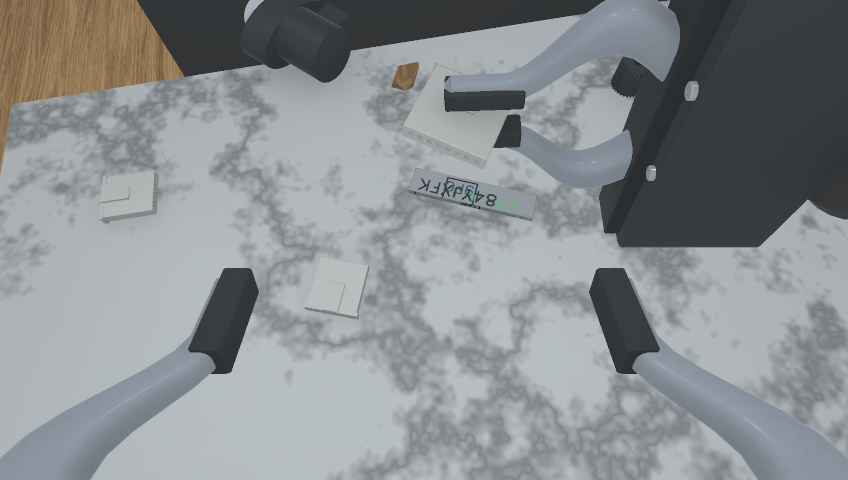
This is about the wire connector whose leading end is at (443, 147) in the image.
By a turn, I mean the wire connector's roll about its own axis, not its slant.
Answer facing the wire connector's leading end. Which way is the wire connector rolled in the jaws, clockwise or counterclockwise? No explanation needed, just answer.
clockwise
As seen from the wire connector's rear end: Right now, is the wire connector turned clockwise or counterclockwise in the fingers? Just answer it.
counterclockwise
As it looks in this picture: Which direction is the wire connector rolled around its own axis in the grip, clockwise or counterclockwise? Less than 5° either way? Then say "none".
clockwise
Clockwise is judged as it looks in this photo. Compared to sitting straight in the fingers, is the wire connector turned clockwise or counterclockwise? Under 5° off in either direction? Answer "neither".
clockwise
